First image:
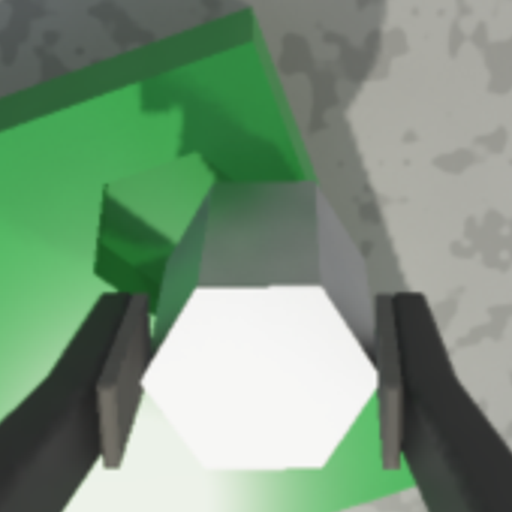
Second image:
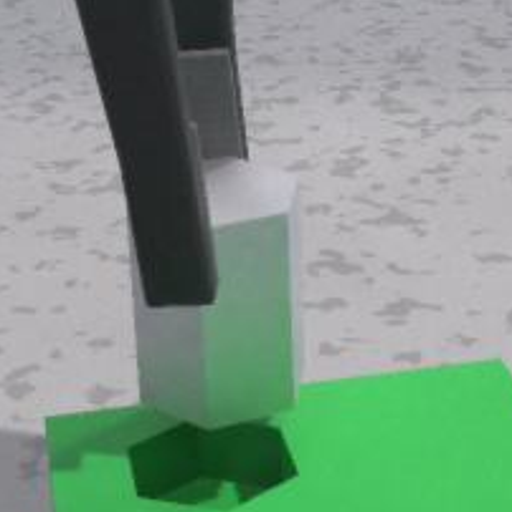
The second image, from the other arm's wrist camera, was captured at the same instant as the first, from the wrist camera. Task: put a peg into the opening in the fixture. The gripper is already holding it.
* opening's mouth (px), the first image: (182, 242)
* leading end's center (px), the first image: (265, 261)
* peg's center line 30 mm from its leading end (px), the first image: (262, 358)
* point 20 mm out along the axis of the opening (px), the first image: (176, 298)
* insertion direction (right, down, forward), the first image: [-0.06, -0.42, 0.91]
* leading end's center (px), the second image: (223, 382)
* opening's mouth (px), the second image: (211, 461)
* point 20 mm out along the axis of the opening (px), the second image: (204, 352)
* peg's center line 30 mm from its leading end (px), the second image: (215, 223)
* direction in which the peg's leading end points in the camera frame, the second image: [0.04, 0.94, 0.34]
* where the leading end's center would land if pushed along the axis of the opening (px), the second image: (225, 421)
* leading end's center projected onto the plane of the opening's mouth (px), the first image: (265, 242)
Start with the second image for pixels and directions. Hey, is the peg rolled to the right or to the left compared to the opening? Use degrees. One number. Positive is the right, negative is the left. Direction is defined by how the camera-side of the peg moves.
-19
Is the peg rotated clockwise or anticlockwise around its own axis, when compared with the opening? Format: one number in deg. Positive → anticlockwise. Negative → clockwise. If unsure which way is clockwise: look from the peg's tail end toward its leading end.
-19
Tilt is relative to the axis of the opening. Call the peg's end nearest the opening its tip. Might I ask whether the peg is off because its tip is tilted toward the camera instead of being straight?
No
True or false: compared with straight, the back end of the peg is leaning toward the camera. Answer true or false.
true
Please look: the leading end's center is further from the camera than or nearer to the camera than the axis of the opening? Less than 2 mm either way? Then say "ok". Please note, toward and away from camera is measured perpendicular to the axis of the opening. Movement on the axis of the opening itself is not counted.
further
